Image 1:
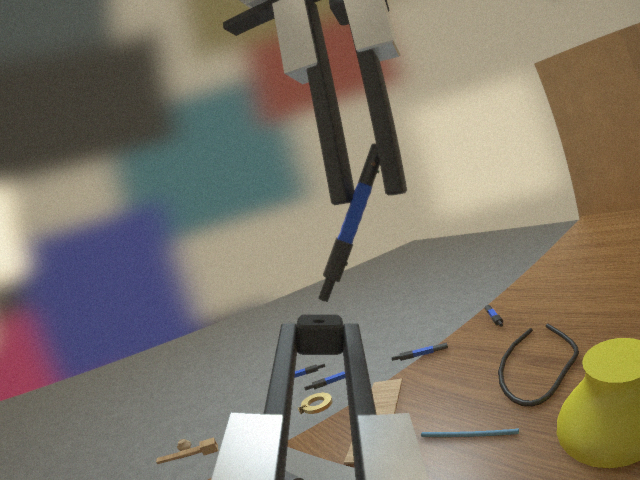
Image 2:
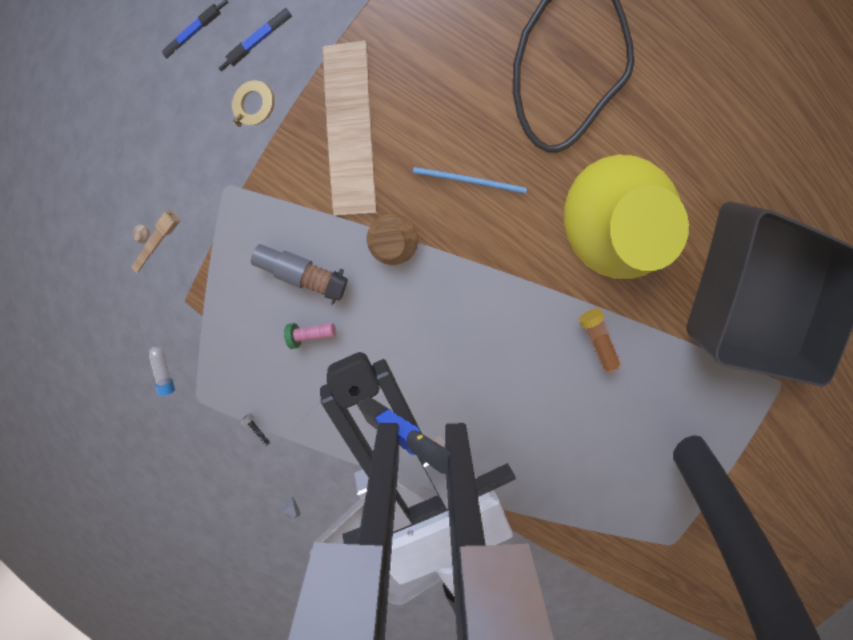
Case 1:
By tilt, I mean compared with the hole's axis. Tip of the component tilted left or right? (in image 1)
Left
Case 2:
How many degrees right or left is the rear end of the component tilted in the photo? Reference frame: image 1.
20° right.
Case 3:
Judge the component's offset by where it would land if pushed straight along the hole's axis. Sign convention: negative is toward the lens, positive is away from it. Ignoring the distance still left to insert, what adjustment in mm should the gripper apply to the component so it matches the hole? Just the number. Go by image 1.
3.5
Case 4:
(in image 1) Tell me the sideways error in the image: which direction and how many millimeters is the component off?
Right, 2.1 mm
